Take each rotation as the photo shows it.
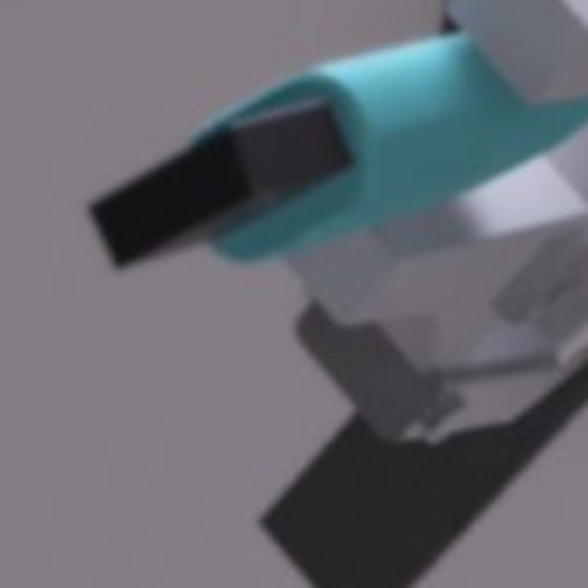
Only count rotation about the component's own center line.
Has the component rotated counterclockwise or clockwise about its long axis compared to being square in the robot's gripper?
Clockwise
